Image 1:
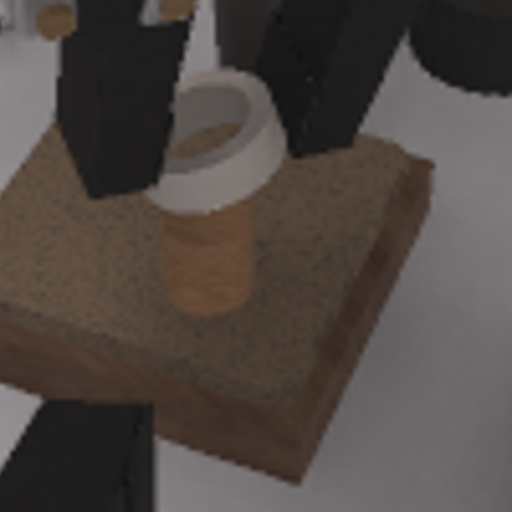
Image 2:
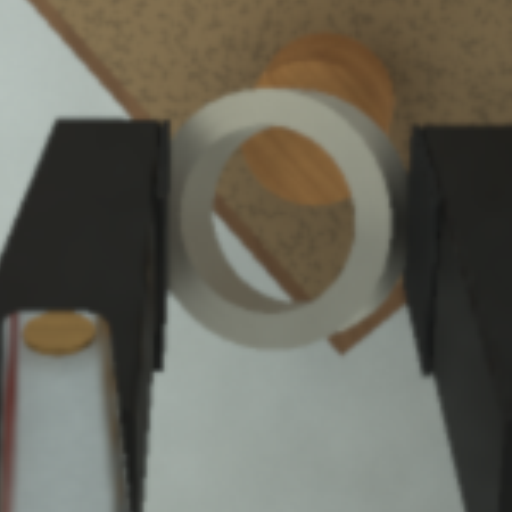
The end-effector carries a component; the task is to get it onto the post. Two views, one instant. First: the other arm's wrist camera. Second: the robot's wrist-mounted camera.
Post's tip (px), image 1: (206, 210)
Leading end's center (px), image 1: (213, 160)
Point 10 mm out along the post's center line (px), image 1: (204, 165)
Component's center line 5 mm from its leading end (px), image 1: (203, 135)
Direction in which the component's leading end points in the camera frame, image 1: [0.27, 0.71, 0.66]
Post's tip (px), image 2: (312, 133)
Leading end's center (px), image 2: (295, 212)
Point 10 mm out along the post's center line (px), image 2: (302, 157)
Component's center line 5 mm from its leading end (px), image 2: (277, 216)
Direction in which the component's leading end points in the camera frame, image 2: [0.38, 0.10, 0.92]
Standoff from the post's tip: 14.7 mm
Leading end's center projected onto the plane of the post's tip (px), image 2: (310, 172)
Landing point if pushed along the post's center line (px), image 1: (216, 227)
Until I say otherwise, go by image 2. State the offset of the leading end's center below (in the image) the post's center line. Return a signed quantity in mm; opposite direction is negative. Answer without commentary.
3.9
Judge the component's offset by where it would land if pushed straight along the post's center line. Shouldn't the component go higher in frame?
Yes
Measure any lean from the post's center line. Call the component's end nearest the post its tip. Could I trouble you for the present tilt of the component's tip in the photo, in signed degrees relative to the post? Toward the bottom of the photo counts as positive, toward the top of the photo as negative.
+11°
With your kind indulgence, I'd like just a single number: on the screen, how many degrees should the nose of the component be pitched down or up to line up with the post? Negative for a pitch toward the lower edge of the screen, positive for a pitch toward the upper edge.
+11°
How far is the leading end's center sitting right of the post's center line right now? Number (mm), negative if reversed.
-0.1
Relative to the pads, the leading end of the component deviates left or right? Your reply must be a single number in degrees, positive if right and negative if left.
22
